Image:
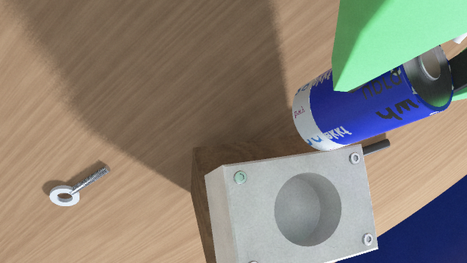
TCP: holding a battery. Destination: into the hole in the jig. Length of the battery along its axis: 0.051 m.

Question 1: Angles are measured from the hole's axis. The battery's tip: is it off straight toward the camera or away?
Toward, by 12°.
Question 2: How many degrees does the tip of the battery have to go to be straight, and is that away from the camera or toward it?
12°, away from the camera
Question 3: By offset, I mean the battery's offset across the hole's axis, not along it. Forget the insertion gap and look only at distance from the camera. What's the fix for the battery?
Move it toward the camera.
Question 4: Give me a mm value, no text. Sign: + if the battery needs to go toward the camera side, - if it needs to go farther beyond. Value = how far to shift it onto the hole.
9.9
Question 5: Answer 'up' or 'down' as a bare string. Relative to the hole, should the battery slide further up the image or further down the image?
down
